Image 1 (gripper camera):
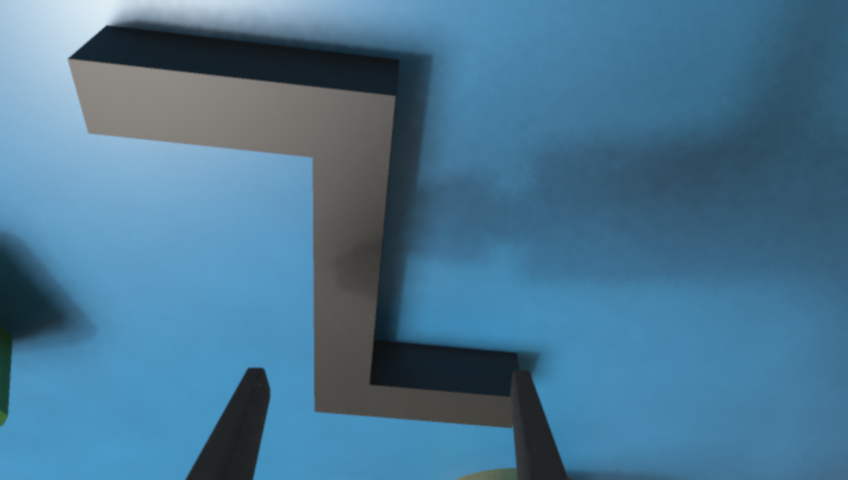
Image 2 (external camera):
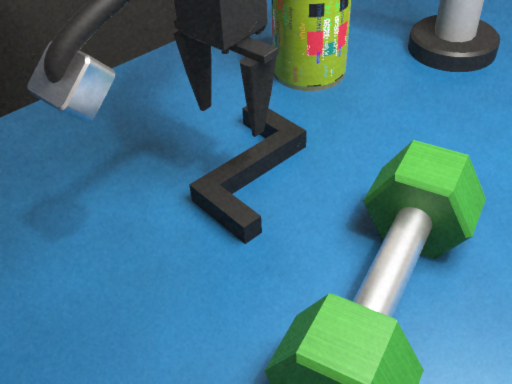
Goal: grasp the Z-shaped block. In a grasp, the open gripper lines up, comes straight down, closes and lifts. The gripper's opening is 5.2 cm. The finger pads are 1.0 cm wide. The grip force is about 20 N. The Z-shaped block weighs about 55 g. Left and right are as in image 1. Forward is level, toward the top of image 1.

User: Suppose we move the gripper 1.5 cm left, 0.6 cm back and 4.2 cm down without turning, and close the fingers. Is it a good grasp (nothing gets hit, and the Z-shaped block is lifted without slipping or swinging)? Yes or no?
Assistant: Yes

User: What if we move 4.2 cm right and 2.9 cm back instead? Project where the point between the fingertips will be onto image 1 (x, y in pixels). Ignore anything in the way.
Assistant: (567, 457)

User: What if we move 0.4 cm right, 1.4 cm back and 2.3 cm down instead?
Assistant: (412, 341)
